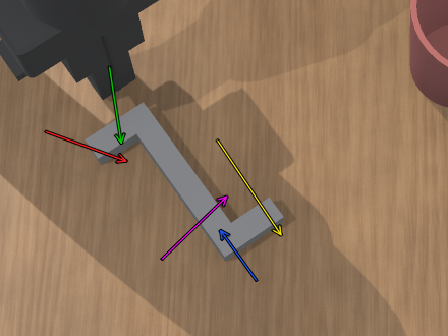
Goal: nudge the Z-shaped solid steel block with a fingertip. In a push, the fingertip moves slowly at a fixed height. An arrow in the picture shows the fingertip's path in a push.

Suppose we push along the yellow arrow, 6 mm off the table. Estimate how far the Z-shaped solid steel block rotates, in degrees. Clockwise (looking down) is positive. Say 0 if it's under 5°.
9
